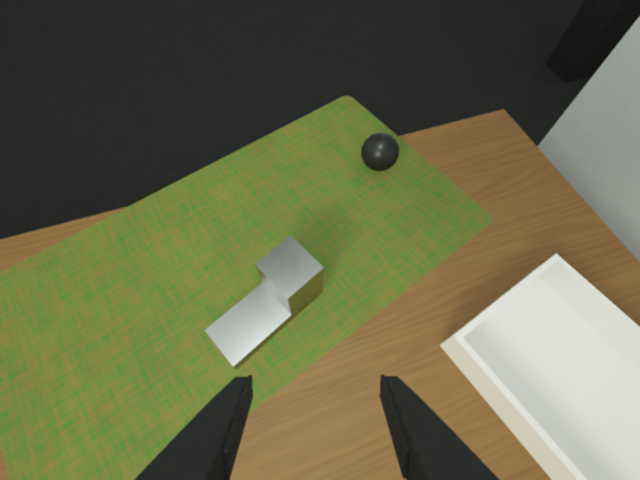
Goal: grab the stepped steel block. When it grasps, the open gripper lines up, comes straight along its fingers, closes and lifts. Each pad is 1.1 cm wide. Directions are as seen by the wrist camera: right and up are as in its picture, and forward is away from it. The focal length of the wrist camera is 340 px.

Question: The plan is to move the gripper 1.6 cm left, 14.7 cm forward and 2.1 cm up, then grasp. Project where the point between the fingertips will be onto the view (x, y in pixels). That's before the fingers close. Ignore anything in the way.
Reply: (299, 287)

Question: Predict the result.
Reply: A finger hits the stepped steel block on the way in.
